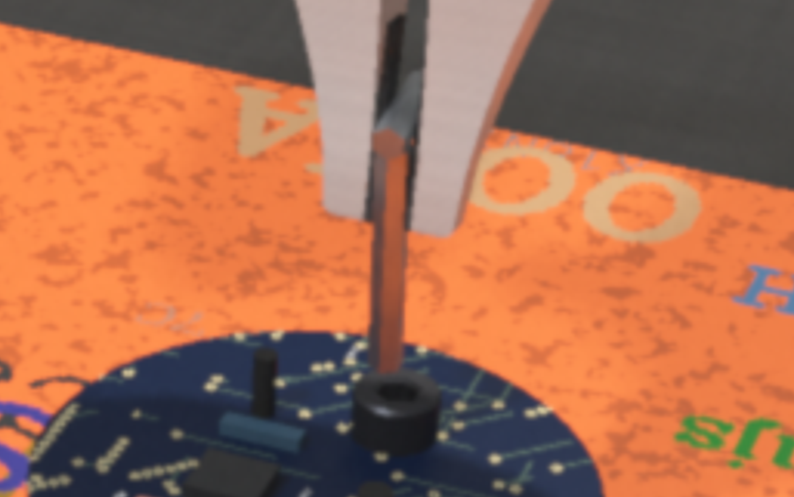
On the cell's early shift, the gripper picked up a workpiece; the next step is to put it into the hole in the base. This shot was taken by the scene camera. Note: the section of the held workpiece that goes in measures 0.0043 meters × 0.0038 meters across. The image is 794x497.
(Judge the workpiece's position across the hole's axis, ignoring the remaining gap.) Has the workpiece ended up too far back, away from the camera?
No
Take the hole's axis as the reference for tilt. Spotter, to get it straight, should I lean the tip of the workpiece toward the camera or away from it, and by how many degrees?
Toward the camera, 5°
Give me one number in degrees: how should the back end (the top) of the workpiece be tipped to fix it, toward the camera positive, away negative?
-5°
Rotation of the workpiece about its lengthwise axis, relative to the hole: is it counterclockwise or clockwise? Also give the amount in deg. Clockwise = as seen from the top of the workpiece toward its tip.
Unclear from this view: probably between 27° clockwise and 11° counterclockwise. I'd look again from closer, or from another side.
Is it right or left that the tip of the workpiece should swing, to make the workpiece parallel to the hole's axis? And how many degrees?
left, 1°
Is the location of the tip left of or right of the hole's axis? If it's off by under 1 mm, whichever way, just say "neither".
left
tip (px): x=384, y=364
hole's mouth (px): x=397, y=389
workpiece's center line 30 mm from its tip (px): x=393, y=153
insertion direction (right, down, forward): [-0.03, 0.85, 0.53]
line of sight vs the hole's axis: 58°
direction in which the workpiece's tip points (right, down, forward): [0.00, 0.80, 0.60]
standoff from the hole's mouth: 6.3 mm
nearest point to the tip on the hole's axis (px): x=400, y=344
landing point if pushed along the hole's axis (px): x=381, y=409
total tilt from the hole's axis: 5°
